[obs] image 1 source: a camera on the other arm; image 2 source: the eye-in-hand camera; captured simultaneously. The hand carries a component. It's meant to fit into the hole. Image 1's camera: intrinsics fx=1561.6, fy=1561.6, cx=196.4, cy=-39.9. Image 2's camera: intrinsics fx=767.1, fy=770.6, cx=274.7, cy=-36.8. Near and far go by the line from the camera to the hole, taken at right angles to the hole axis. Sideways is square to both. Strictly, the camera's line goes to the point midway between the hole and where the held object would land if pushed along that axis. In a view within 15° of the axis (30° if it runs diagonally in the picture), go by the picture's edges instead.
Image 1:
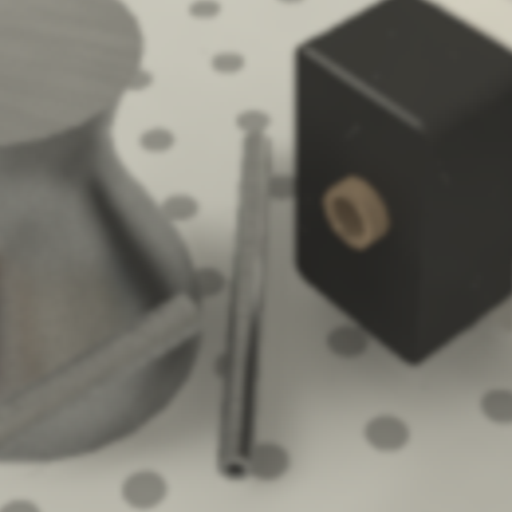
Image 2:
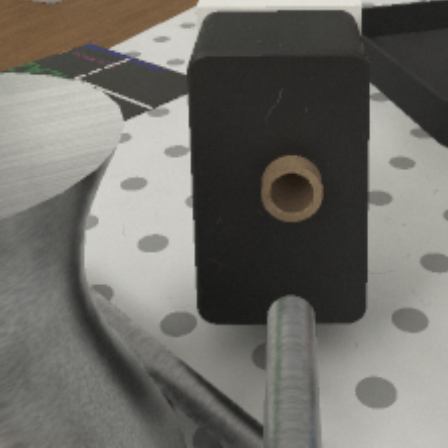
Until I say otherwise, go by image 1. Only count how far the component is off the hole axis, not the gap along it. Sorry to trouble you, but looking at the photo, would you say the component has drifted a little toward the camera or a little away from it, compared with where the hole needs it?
toward
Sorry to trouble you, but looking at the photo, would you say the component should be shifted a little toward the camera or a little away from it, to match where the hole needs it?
away
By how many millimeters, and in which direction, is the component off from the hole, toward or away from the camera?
0.9 mm toward the camera
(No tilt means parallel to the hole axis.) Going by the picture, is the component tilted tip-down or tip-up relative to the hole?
tip-down
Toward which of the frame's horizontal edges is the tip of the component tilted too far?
Toward the bottom edge
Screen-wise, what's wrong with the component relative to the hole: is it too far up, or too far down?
It's too far up on the screen.
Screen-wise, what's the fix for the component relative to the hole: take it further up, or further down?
Take it further down on the screen.
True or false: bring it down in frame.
True
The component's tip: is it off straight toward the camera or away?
Away, by 2°.
